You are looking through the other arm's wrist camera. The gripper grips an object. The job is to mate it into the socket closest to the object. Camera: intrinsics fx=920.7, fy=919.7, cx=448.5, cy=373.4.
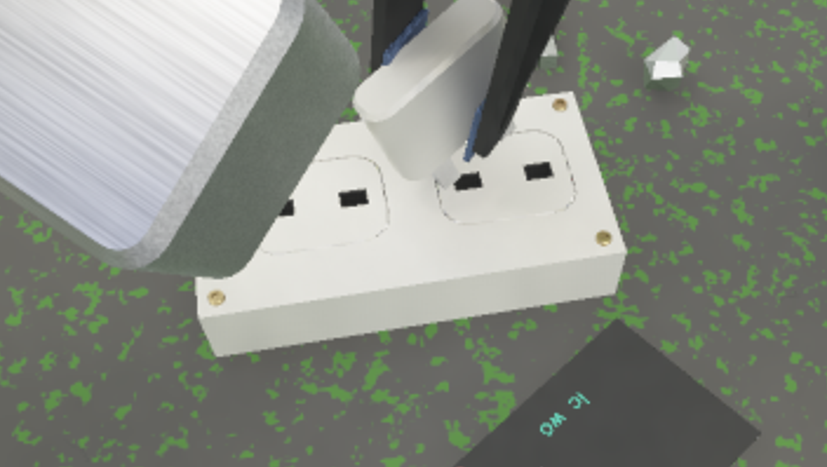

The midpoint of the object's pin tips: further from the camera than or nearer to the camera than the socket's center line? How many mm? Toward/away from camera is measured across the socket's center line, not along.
1.3 mm further

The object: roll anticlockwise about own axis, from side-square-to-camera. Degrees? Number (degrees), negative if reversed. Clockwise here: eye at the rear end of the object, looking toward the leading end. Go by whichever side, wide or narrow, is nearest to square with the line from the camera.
17.1

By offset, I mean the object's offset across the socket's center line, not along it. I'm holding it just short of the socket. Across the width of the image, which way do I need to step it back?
To the right.

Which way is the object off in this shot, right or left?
It's off to the left.

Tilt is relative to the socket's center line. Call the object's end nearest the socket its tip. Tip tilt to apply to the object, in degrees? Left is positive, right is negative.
+18.5°

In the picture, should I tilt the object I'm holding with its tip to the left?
Yes

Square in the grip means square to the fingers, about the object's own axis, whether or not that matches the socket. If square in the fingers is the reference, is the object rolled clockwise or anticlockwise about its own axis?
clockwise

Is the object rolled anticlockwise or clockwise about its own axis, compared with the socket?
anticlockwise

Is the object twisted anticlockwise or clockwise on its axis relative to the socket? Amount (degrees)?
26.6 degrees anticlockwise

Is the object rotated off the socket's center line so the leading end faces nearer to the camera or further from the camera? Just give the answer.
further

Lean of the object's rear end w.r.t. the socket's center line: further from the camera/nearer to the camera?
nearer
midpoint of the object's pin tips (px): (477, 156)
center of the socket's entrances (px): (503, 176)
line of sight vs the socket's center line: 40.6 degrees
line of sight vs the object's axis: 40.8 degrees
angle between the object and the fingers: 27.1 degrees
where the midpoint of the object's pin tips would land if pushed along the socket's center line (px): (476, 171)
